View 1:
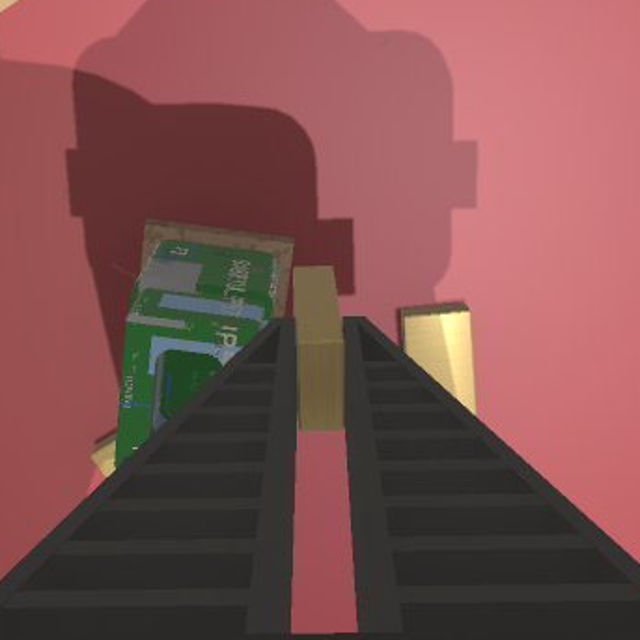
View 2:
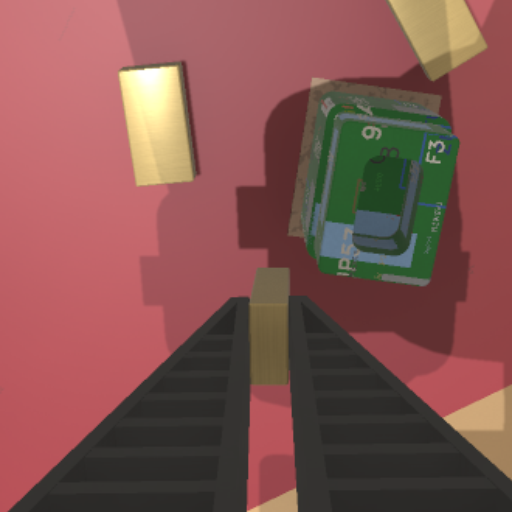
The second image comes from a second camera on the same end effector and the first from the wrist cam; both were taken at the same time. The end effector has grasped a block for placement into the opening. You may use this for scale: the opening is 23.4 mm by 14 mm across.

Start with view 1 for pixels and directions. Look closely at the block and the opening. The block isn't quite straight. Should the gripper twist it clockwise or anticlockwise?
clockwise

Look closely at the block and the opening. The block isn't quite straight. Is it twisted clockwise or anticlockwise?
anticlockwise

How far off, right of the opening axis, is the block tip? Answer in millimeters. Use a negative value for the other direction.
22.3

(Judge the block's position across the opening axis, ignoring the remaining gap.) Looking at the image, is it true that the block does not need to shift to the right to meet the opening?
Yes

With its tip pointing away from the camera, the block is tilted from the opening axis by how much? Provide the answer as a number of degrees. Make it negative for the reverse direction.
-5

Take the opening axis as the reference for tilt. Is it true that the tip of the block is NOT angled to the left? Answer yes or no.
no

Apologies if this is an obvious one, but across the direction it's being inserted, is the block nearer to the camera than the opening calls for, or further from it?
nearer

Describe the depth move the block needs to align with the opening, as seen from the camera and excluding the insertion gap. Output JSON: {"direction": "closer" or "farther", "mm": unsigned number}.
{"direction": "farther", "mm": 27.1}
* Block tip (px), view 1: [313, 305]
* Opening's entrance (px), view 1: [185, 403]
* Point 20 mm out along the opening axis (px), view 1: [172, 447]
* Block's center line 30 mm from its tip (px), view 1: [320, 378]
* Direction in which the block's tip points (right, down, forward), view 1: [-0.03, -0.40, 0.92]
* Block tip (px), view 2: [273, 302]
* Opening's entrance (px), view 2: [387, 206]
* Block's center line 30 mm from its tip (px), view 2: [269, 340]
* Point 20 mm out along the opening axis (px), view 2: [401, 228]
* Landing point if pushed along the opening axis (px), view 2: [273, 297]
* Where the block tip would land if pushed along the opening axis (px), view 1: [313, 300]

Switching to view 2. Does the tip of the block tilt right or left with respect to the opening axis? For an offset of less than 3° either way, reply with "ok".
ok

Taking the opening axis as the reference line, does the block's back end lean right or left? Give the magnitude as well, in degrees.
Left, 1°
